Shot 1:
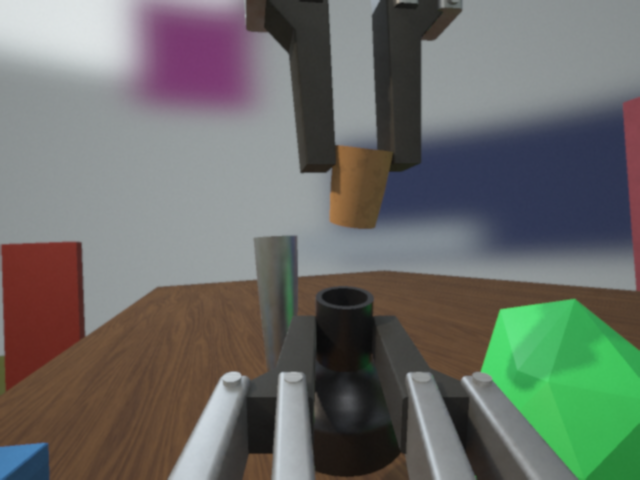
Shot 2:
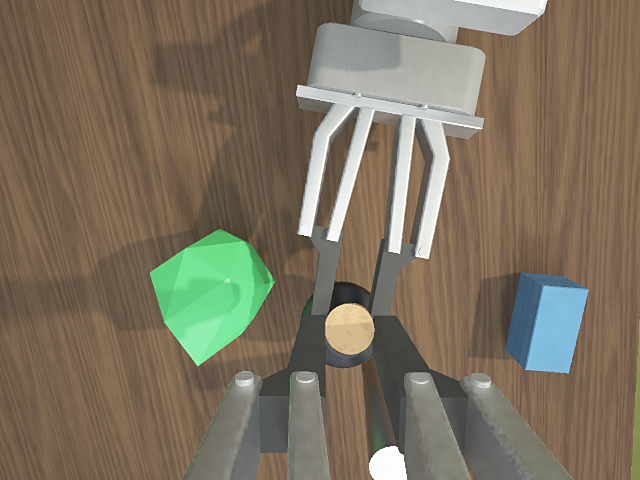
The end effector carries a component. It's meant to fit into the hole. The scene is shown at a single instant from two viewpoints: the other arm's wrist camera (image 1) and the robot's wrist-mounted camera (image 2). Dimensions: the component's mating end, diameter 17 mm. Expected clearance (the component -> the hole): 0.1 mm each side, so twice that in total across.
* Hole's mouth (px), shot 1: (344, 296)
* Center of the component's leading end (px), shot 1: (352, 223)
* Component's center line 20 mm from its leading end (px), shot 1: (361, 159)
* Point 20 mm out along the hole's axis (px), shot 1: (345, 244)
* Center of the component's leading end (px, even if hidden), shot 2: (352, 320)
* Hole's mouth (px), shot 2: (346, 336)
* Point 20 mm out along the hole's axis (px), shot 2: (348, 344)
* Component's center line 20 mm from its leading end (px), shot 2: (349, 327)
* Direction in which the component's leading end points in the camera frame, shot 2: [0.14, 0.08, 0.99]
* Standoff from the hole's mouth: 29.9 mm
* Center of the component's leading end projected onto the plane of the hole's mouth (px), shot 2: (348, 312)
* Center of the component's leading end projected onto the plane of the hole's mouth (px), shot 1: (350, 310)
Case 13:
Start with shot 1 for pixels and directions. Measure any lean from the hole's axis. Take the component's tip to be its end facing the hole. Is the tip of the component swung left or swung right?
It's swung left.
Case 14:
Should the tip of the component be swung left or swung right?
It should be swung right.
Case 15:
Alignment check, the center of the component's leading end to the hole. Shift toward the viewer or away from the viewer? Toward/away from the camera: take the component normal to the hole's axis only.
Away
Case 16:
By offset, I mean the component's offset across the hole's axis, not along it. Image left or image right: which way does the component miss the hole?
Image right
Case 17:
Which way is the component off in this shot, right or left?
It's off to the right.
